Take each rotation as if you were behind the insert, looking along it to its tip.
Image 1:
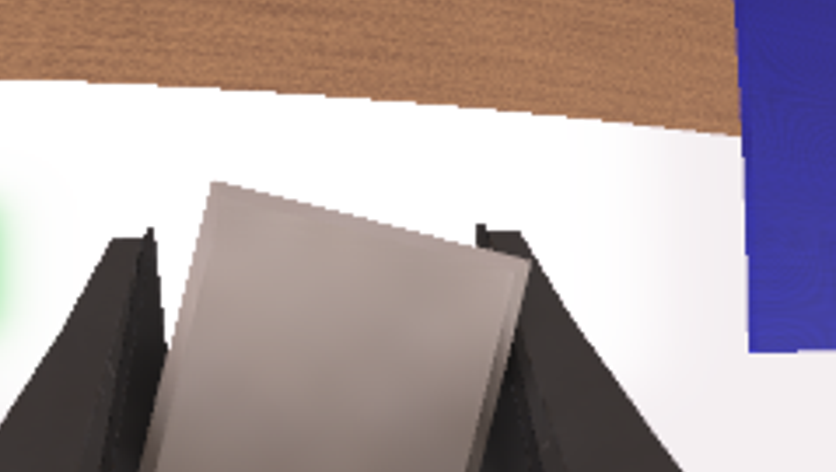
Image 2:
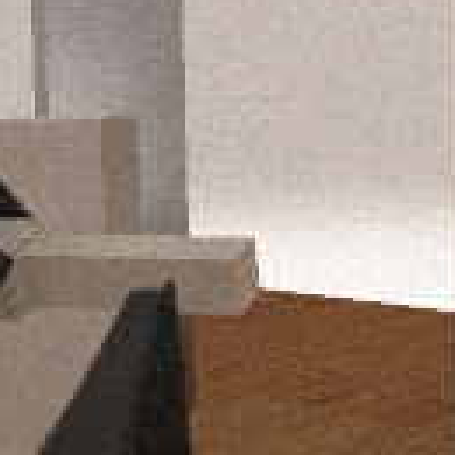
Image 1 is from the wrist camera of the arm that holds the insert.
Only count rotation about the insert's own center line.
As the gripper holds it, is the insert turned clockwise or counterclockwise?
clockwise
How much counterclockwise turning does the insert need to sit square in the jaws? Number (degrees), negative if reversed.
+15
